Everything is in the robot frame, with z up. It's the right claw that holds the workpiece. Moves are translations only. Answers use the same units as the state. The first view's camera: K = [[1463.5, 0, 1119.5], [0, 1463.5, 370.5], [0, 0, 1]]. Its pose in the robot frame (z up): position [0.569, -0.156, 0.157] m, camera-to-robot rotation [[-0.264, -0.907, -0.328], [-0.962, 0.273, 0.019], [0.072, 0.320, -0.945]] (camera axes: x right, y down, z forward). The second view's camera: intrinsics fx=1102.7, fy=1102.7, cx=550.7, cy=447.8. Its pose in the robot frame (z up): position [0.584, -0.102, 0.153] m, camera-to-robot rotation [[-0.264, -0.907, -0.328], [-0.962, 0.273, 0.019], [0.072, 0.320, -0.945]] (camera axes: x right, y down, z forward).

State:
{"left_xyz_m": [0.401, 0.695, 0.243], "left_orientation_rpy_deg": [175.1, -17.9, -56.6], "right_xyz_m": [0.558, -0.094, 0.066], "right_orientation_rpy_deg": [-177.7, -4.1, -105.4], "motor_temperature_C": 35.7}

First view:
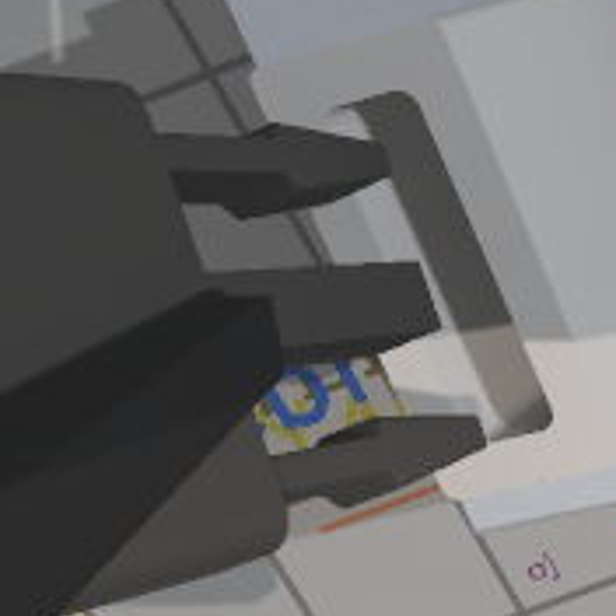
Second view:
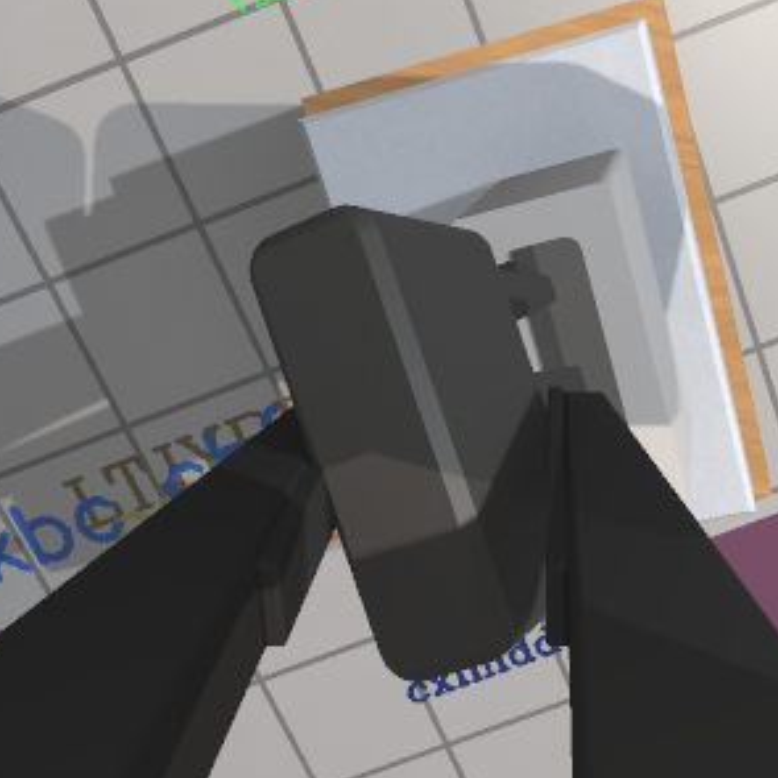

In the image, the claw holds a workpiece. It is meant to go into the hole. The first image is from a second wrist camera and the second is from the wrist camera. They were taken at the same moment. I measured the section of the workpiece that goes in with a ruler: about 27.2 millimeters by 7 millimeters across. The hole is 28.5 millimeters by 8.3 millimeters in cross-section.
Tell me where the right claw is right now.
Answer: [0.558, -0.094, 0.066]

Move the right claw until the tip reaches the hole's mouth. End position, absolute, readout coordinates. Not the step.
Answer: [0.559, -0.096, 0.062]

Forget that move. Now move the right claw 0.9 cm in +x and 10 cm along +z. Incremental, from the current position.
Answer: [0.009, 0.000, 0.100]
